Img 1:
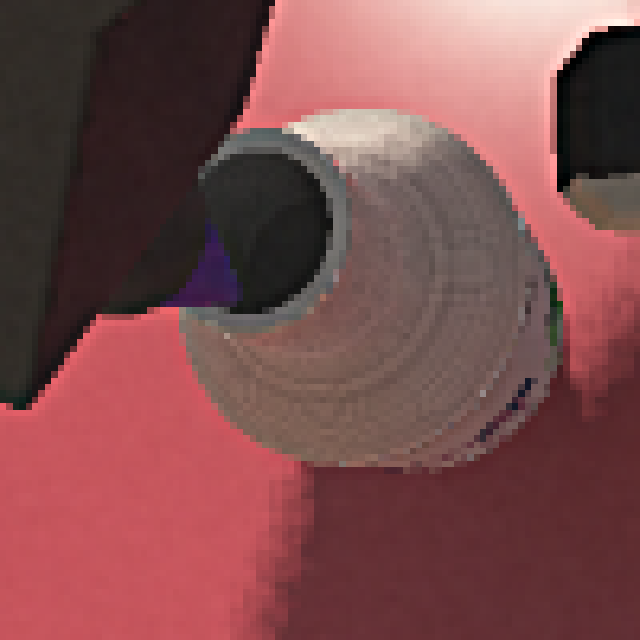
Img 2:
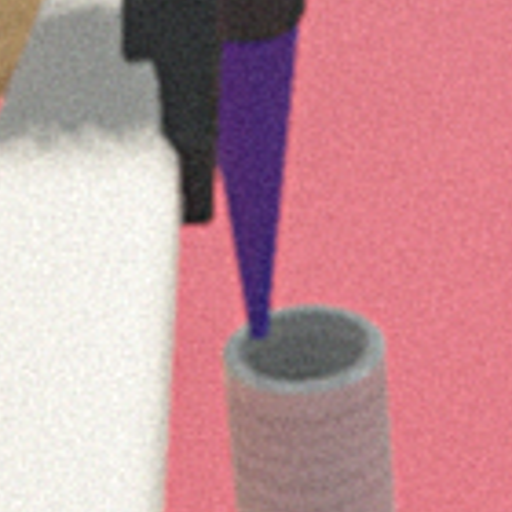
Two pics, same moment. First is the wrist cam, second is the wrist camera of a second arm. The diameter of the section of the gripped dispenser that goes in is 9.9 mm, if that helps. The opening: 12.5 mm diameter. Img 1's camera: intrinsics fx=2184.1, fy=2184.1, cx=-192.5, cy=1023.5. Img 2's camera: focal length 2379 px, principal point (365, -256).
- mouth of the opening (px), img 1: (252, 232)
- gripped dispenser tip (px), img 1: (229, 291)
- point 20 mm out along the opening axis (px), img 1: (202, 202)
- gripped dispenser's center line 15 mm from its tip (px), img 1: (187, 267)
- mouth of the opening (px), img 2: (303, 345)
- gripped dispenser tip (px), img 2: (258, 334)
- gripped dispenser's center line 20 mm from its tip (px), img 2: (251, 145)
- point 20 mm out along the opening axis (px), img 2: (288, 156)
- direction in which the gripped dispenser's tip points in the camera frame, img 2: [0.02, 0.96, 0.29]
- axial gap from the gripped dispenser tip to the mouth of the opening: 0.2 mm
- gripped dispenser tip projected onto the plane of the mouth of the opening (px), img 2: (258, 336)
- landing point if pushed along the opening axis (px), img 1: (229, 291)
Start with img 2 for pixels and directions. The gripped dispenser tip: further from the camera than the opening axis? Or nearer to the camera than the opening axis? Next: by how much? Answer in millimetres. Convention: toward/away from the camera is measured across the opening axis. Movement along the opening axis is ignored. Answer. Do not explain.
2.3 mm further
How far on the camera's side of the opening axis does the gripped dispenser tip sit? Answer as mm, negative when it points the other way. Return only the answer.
-2.3
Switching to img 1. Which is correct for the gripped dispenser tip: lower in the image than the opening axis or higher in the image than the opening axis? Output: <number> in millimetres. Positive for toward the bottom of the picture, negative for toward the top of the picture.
4.5
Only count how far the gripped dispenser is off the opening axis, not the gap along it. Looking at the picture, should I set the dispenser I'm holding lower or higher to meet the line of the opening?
higher
